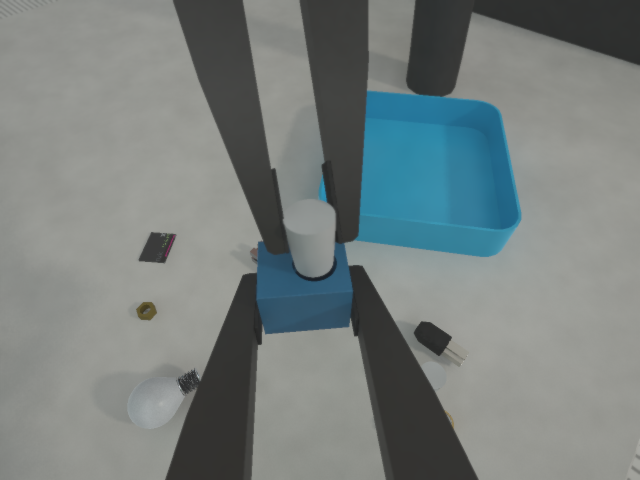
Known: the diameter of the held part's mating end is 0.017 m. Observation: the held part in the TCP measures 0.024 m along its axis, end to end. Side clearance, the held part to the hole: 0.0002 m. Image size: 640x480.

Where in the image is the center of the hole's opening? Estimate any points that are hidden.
[314, 263]

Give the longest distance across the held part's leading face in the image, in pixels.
38 px

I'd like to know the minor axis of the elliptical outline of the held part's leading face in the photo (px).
29 px

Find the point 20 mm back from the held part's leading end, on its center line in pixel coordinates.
[310, 225]

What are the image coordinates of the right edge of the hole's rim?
[336, 262]

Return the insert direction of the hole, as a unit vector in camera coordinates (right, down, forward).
[0.01, 0.66, 0.75]

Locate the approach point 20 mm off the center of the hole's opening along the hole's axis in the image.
[313, 227]

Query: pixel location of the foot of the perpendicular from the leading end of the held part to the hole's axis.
[314, 262]

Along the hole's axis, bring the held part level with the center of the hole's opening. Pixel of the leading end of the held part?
[314, 263]

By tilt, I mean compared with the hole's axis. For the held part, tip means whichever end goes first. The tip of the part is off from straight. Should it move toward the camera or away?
away

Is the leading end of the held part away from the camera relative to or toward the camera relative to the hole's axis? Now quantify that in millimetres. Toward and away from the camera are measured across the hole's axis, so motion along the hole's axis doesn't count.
0.0 mm

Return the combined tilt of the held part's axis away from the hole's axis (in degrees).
3.6 degrees
